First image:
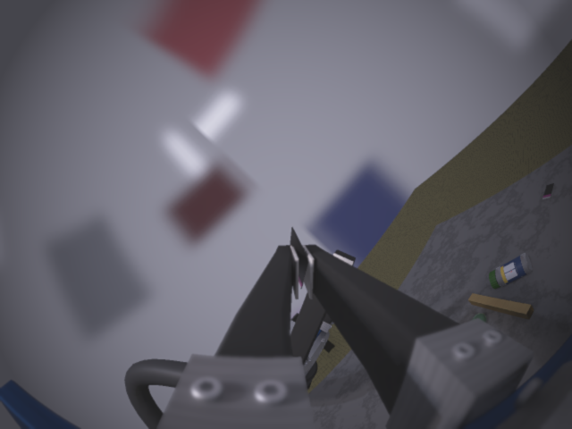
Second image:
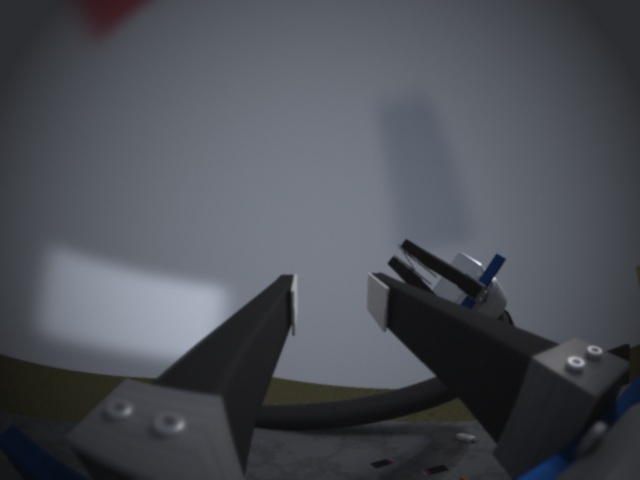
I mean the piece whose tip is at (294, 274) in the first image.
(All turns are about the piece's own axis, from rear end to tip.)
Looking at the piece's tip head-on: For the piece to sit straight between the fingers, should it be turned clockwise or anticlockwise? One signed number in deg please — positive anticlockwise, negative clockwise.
19
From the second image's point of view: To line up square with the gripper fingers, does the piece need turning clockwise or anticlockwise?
anticlockwise
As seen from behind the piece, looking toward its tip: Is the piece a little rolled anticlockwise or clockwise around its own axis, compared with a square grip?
anticlockwise
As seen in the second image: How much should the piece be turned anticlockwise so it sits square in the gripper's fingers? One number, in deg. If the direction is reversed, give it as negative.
19
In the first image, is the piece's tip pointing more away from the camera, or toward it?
away
